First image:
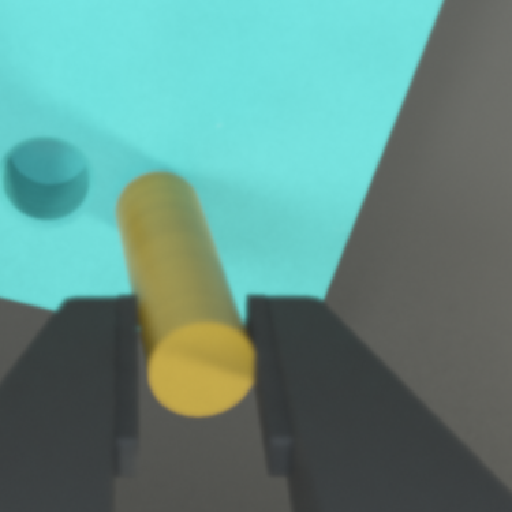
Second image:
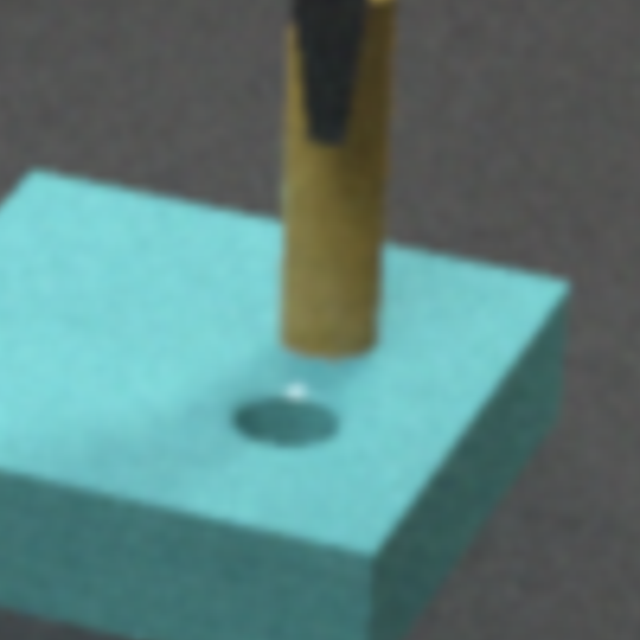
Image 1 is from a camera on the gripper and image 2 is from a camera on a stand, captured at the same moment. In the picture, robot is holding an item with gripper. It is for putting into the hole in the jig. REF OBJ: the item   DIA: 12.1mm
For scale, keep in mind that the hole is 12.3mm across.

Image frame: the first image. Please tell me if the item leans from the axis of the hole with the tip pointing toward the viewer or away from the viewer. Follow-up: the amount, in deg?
0 deg

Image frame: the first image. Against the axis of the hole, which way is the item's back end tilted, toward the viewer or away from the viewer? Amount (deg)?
0 deg

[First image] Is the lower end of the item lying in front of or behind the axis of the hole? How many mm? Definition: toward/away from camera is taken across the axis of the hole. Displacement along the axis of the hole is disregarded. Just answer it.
behind, 3.2 mm

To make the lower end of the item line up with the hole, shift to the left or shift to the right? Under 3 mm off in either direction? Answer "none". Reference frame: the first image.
left

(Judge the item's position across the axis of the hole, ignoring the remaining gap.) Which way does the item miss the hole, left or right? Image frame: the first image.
right

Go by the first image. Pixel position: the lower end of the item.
[157, 211]

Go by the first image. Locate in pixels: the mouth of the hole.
[45, 183]

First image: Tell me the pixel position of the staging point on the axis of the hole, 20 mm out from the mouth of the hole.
[39, 244]

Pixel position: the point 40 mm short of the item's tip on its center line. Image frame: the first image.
[197, 351]

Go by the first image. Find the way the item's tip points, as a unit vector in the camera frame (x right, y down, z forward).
[-0.12, -0.46, 0.88]

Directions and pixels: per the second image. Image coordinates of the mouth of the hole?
[287, 416]

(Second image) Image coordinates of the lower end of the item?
[328, 338]

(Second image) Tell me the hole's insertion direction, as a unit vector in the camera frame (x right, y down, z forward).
[0.00, 0.89, 0.46]

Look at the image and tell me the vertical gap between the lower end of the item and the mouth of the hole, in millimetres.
1.9 mm

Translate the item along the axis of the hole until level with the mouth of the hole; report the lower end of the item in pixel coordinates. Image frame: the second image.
[328, 352]

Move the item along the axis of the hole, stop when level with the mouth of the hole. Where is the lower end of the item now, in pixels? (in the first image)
[157, 205]

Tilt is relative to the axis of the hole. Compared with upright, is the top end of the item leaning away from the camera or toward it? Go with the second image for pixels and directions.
away
